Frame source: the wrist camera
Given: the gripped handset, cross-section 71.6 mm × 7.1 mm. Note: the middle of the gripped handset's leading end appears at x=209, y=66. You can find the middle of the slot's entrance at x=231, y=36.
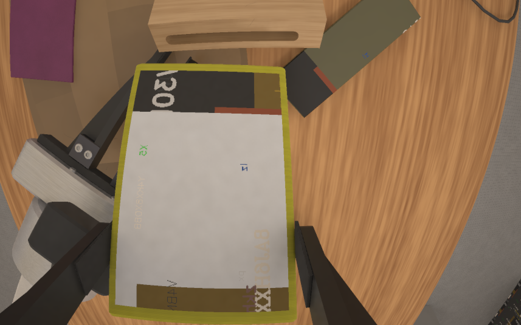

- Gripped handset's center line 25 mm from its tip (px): x=206, y=113
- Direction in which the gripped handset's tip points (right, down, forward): [-0.01, -0.92, 0.38]
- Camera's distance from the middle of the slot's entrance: 16.9 cm
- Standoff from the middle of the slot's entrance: 25.9 mm
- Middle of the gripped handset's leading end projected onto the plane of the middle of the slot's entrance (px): x=213, y=27
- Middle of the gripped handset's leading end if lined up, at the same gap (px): x=229, y=75
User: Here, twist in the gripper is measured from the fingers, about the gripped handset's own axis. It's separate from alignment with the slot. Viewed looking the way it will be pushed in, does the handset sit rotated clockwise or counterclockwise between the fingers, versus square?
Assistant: clockwise
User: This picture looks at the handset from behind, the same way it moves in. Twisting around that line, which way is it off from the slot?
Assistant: Clockwise.
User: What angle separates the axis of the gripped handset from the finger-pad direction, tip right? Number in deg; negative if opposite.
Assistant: 0
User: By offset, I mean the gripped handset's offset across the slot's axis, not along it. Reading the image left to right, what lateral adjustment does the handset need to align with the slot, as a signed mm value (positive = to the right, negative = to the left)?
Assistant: +9.8 mm
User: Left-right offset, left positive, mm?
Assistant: 9.8 mm
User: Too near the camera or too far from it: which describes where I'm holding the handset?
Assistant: Too near the camera.
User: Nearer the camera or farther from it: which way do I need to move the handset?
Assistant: Farther from it.
